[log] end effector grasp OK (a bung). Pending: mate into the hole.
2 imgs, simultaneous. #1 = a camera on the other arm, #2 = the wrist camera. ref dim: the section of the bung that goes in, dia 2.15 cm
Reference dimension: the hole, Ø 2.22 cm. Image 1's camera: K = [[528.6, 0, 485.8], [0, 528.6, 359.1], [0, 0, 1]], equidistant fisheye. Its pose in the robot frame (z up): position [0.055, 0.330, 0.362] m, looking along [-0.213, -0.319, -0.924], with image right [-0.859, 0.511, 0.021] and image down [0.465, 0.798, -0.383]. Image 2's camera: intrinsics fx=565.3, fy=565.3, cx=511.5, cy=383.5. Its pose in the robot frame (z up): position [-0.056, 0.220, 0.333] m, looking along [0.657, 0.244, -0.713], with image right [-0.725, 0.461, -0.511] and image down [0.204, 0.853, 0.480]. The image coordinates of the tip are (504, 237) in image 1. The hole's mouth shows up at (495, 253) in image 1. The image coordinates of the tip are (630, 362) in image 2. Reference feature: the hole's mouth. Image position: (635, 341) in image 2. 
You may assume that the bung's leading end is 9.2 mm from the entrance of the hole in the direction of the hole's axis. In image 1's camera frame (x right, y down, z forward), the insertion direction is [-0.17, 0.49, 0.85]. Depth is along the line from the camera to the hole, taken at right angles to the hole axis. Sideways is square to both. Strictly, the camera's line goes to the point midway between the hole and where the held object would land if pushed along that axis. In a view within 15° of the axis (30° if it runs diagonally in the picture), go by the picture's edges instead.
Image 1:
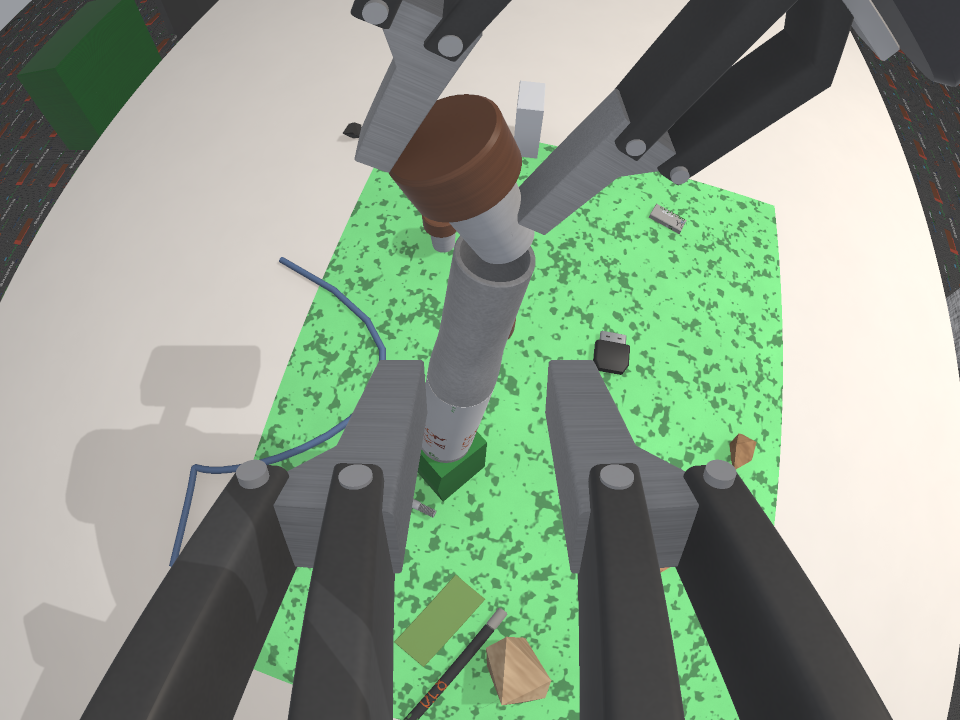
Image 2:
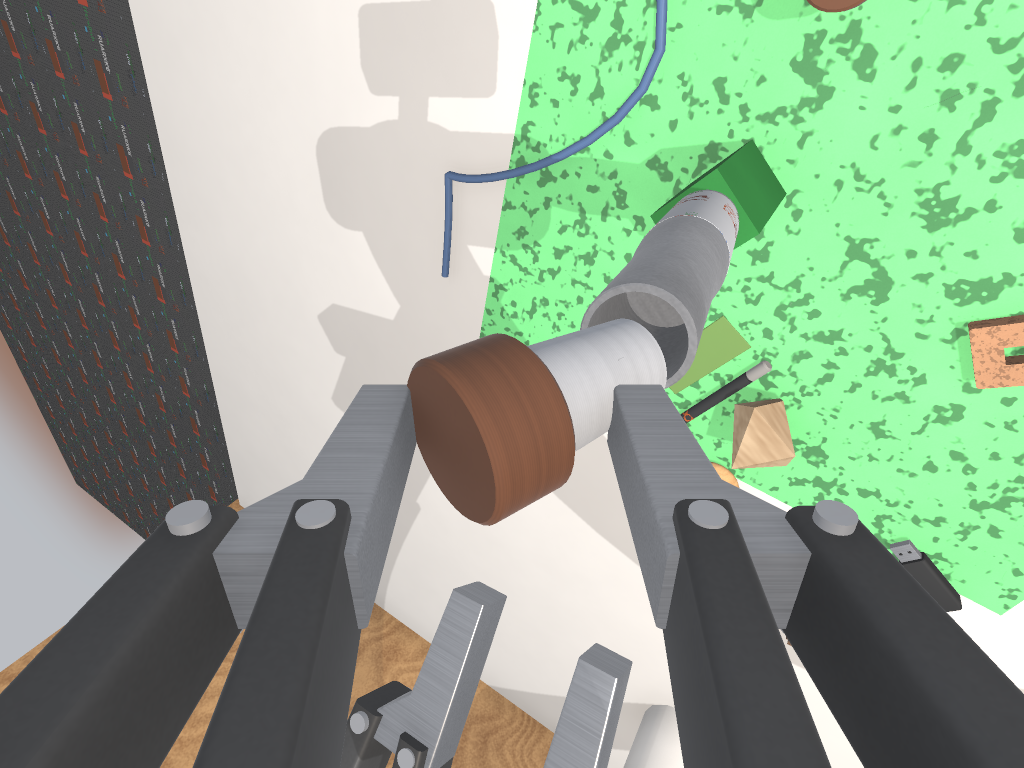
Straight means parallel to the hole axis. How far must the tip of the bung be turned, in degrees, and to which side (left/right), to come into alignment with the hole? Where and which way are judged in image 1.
29 degrees, left

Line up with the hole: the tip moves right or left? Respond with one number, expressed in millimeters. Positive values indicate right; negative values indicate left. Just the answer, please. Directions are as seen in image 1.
-1

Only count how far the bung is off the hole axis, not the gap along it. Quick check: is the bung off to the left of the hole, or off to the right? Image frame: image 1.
It's off to the right.

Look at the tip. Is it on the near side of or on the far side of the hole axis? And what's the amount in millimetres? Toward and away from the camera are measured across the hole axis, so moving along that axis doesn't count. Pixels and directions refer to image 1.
1 mm to the near side

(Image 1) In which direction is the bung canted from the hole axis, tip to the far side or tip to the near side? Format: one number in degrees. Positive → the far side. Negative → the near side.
14

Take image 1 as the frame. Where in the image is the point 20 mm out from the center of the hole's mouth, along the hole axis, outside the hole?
(508, 207)

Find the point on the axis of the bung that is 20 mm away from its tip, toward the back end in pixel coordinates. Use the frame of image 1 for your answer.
(478, 195)

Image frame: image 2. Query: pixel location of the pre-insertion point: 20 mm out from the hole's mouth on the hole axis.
(615, 376)

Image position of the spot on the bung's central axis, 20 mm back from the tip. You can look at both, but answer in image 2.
(556, 396)

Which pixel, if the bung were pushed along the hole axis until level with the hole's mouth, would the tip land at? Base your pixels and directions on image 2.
(639, 347)

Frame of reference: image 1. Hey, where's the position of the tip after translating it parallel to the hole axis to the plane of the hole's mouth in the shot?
(498, 257)

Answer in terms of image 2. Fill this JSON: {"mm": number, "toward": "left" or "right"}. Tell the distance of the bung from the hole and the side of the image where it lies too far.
{"mm": 1, "toward": "right"}
